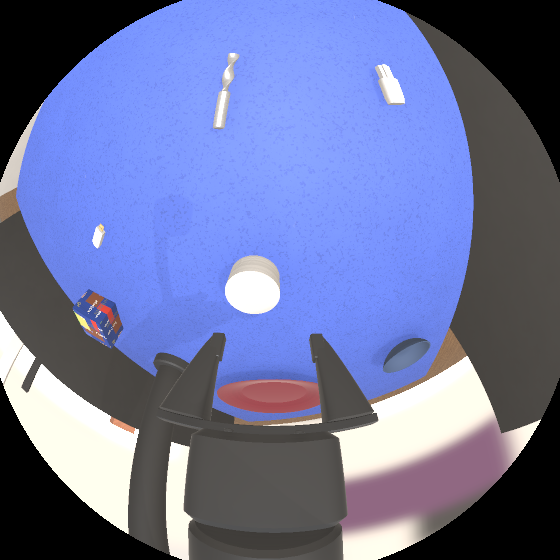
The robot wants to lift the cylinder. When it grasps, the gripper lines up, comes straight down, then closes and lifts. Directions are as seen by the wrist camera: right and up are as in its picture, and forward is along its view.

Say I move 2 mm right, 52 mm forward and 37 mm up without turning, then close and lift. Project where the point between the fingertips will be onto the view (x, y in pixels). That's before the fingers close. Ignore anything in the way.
(272, 285)

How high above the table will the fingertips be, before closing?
14 mm

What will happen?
A finger hits the cylinder on the way in.

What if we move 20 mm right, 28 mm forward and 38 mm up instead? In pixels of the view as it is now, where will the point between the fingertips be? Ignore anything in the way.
(292, 284)

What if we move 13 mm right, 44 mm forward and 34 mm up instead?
(283, 288)

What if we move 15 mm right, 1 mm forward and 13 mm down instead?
(287, 353)

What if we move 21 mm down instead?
(267, 362)
